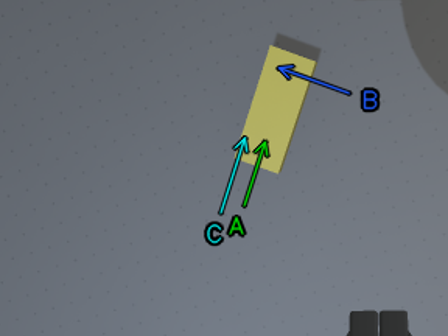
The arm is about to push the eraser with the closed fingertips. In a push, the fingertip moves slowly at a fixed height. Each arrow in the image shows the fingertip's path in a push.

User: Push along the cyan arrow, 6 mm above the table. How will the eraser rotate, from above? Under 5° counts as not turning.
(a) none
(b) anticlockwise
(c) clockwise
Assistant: c
